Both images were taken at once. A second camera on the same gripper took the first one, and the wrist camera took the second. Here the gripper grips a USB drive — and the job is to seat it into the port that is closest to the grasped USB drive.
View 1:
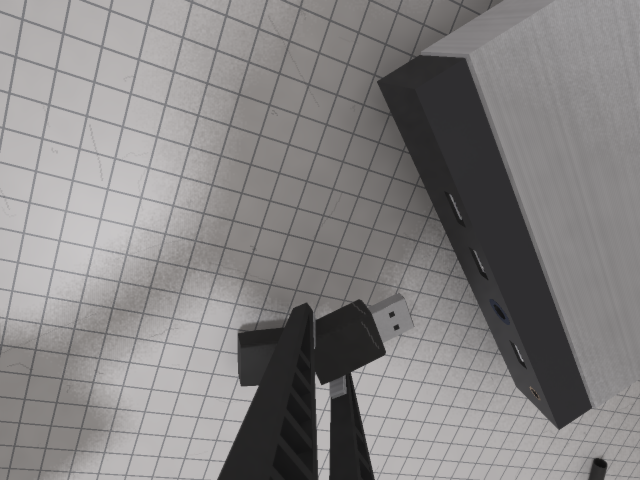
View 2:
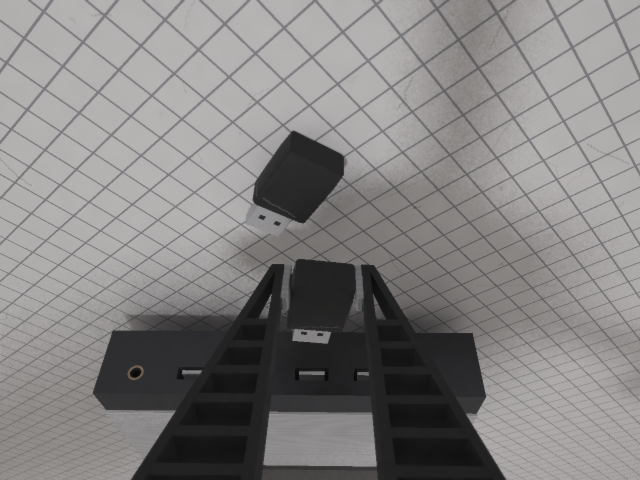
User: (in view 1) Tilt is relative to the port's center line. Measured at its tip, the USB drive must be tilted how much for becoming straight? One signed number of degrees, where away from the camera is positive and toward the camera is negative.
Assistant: -5°
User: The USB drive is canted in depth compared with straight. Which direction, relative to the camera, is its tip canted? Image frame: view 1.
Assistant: Away from the camera
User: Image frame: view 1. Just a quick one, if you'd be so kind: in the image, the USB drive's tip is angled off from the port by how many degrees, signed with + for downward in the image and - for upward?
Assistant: +6°
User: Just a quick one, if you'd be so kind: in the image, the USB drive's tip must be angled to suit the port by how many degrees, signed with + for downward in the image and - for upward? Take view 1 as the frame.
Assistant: -6°
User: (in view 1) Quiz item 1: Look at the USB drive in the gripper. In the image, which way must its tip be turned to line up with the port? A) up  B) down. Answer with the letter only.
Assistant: A
